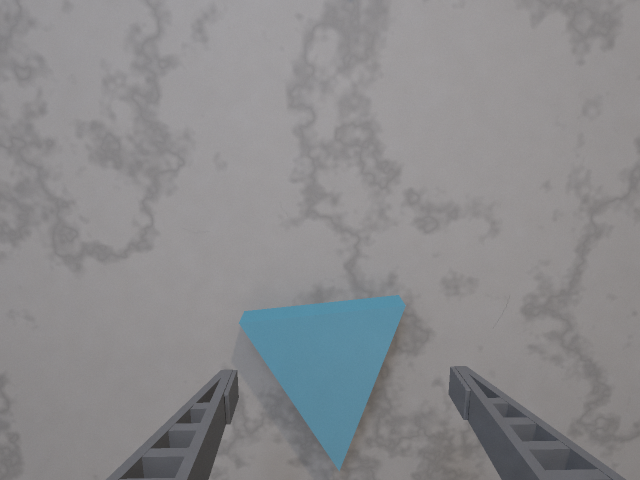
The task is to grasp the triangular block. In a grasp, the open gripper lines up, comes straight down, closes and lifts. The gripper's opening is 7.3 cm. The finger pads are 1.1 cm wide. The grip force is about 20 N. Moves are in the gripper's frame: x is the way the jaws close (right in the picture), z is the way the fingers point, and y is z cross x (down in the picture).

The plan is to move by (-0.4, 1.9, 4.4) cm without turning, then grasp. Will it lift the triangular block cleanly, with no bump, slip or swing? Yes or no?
Yes
